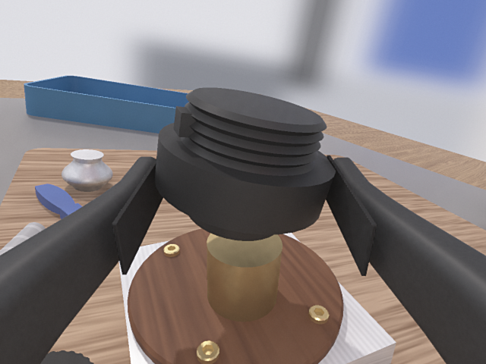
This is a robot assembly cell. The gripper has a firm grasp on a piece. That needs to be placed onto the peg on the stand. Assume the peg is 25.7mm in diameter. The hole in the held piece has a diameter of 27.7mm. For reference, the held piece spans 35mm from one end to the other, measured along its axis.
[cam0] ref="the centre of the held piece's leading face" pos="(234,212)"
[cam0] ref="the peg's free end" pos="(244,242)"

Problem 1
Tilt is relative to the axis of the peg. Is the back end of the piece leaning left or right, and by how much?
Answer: Right, 9°
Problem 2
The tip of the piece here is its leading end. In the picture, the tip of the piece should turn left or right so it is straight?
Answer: right
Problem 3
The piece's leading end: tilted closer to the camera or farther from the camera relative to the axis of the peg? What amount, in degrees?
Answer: 1° closer
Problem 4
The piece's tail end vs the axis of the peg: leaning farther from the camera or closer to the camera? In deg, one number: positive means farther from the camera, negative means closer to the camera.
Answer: 1
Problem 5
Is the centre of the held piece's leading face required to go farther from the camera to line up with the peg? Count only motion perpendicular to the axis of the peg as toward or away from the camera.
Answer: Yes
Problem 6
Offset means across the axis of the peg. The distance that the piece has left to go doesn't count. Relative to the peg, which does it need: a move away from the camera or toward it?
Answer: away
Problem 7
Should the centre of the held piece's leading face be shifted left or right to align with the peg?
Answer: Right
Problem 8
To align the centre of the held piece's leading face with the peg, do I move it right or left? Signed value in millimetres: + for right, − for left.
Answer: 3.9
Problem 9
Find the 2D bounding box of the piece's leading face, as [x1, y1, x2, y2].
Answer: [186, 190, 280, 241]
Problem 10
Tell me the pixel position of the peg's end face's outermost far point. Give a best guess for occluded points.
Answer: (244,221)
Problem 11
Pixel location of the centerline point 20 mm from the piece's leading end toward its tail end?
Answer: (247,154)
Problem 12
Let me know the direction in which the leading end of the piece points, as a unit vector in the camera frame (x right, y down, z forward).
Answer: [-0.20, 0.89, 0.40]
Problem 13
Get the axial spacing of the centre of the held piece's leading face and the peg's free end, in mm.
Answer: 13.0
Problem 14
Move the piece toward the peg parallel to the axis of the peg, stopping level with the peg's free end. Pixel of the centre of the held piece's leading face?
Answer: (232,246)
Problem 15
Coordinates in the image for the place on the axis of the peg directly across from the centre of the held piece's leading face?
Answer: (246,209)
